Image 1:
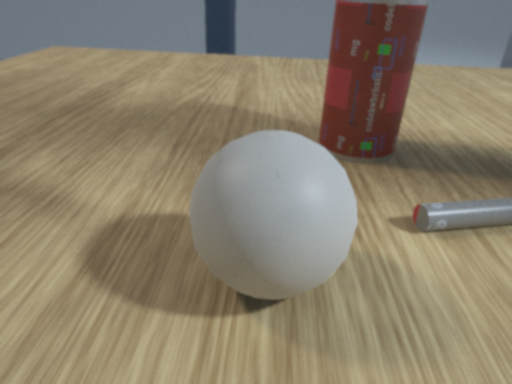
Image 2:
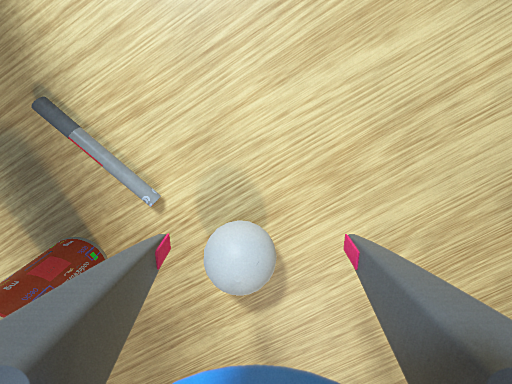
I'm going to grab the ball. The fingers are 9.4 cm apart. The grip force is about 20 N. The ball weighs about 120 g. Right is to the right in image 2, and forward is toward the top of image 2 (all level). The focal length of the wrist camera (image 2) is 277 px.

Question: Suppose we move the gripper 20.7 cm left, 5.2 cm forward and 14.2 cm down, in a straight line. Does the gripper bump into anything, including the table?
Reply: No
